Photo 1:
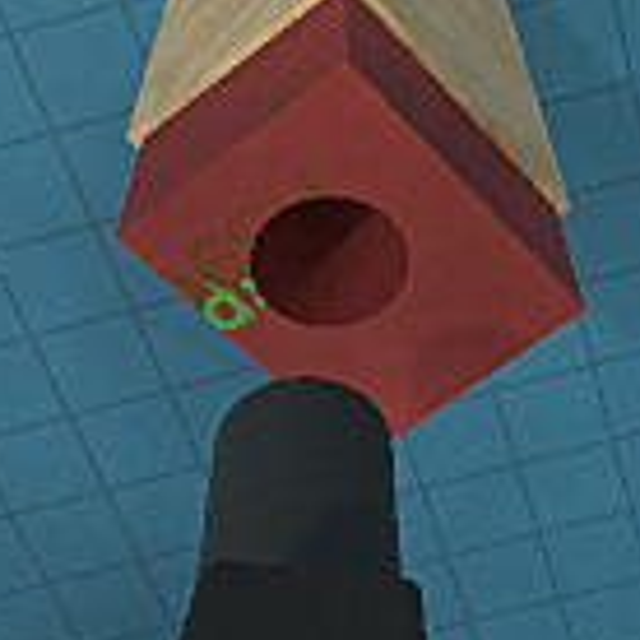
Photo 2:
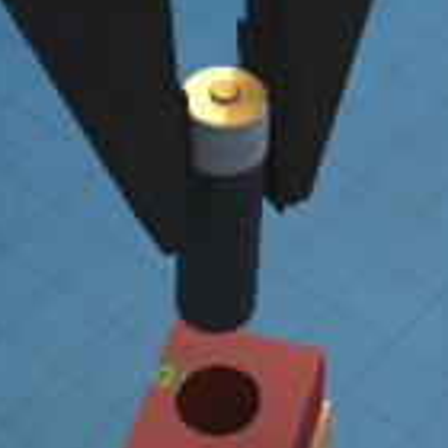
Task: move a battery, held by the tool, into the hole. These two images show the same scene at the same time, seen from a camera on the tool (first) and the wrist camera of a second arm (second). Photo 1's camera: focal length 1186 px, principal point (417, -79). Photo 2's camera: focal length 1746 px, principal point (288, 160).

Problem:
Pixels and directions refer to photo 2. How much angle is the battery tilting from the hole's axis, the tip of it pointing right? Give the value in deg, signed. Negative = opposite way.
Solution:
-4

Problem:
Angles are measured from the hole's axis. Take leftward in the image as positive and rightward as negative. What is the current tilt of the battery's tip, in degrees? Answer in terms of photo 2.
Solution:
4°

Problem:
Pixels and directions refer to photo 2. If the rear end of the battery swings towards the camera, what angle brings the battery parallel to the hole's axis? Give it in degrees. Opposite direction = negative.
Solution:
2

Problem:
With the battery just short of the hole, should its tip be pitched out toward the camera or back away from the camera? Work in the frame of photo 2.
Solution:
Back away from the camera

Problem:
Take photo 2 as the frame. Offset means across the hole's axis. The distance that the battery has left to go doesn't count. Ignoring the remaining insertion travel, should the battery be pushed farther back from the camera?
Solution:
No.

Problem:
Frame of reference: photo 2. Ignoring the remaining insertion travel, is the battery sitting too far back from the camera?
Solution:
Yes.
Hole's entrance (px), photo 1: (329, 263)
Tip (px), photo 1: (303, 447)
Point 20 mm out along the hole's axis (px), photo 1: (328, 411)
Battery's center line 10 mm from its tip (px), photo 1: (300, 547)
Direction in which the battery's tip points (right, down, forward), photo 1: [-0.07, -0.30, 0.95]
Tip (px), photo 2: (215, 304)
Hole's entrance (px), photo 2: (218, 400)
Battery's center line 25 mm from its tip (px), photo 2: (219, 205)
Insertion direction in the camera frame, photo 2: [0.00, 0.68, 0.73]
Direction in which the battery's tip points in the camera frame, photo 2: [-0.06, 0.71, 0.70]
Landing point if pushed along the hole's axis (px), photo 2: (219, 389)
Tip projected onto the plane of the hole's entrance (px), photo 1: (310, 250)
